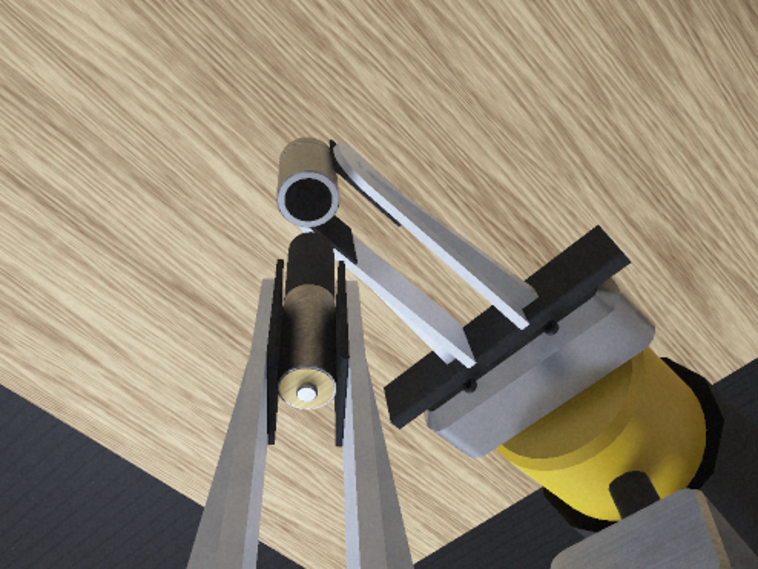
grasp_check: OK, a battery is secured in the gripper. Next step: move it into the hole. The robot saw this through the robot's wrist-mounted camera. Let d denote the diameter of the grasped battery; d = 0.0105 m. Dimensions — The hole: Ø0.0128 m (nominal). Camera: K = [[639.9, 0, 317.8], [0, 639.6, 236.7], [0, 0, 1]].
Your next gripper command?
Swing the battery's back end 2° to the right and 2° toward the viewer, pivoting on its tip. Then slide it straight in.
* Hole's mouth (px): (308, 200)
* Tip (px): (311, 250)
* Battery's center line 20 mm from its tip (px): (309, 303)
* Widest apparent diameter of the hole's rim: 48 px
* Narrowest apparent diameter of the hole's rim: 43 px
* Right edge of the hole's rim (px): (332, 199)
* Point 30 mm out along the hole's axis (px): (310, 258)
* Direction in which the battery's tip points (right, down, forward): [0.01, -0.52, 0.85]
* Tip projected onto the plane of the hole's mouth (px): (309, 200)
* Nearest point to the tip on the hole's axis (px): (309, 250)
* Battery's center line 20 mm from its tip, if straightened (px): (313, 300)
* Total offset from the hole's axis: 0 mm
